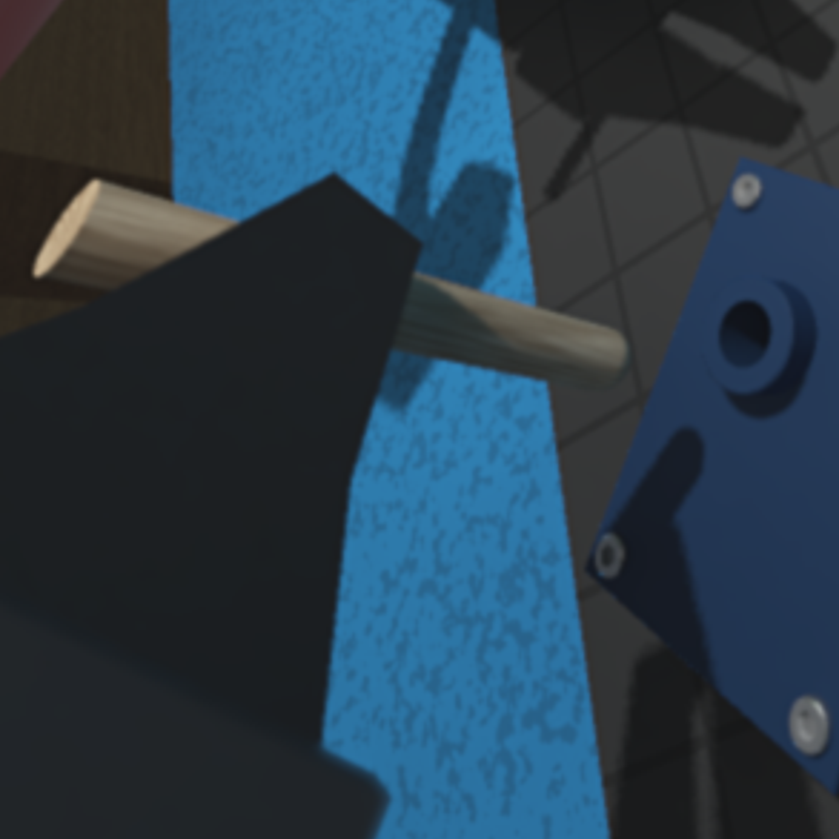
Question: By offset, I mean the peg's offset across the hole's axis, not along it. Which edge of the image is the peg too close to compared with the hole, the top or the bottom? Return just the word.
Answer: bottom
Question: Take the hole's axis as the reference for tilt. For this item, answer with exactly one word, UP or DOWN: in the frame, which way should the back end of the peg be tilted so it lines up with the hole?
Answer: DOWN
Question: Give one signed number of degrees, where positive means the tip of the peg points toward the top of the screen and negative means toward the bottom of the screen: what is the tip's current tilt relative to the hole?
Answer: -8
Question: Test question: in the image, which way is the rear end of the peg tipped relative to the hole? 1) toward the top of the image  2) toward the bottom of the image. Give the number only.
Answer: 1
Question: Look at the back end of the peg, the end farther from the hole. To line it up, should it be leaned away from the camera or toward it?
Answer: Toward it
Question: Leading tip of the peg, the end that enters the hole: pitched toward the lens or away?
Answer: Toward the lens
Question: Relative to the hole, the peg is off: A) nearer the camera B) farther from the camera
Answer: B
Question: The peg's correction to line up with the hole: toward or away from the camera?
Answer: Toward
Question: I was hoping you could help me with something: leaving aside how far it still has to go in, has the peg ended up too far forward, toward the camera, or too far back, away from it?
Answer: back
